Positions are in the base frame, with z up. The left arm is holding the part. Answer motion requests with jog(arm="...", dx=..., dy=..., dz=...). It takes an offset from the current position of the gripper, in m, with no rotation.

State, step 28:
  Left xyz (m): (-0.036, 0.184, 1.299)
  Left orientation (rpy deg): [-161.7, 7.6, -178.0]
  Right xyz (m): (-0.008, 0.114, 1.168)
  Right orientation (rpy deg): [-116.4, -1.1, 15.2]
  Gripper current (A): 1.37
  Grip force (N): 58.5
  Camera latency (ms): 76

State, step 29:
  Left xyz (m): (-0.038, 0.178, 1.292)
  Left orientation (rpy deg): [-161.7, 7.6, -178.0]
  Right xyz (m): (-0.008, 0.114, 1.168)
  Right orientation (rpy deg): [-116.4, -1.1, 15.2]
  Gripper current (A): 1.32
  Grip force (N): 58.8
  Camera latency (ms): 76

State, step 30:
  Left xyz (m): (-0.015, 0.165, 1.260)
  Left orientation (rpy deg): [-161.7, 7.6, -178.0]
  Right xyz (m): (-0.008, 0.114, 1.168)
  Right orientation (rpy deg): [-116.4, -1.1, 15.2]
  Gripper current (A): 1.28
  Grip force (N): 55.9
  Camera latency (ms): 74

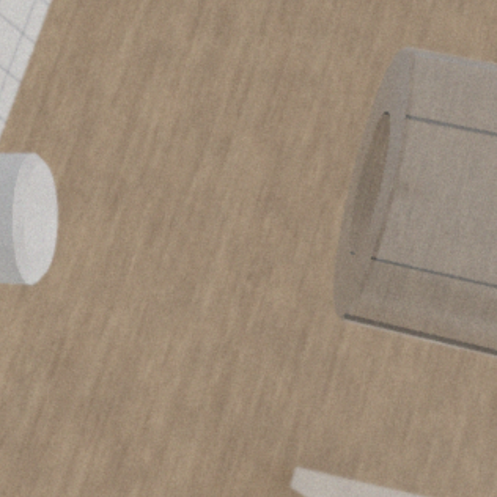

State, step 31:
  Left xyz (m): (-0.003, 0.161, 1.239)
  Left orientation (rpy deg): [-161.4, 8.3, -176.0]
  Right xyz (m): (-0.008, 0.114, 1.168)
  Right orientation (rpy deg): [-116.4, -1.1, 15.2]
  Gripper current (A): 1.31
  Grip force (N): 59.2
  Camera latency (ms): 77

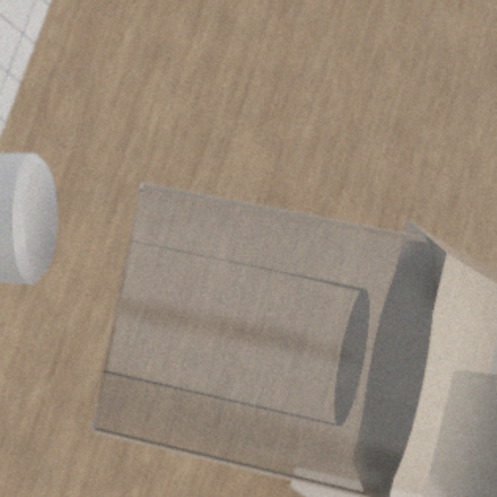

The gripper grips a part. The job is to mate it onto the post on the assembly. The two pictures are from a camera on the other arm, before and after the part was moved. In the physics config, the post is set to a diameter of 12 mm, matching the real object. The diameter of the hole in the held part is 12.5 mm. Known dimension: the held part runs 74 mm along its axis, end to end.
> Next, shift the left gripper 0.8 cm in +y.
jog(arm="left", dx=0.000, dy=0.008, dz=0.000)
